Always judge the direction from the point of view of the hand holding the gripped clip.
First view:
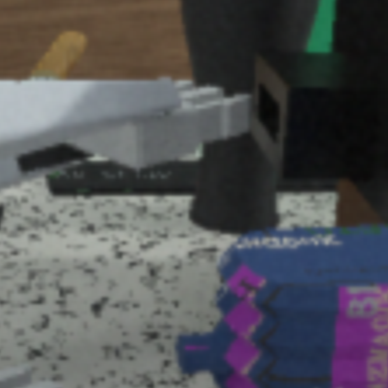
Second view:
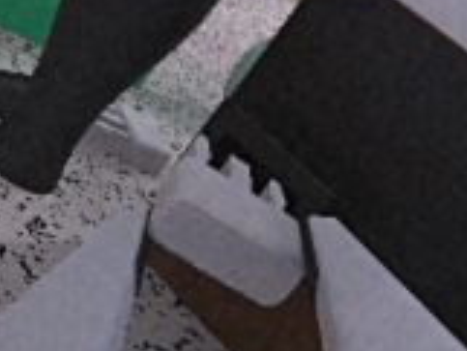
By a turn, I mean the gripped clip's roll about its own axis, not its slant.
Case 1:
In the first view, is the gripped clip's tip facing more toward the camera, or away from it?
Away

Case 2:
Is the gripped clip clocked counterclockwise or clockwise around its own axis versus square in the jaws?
Clockwise
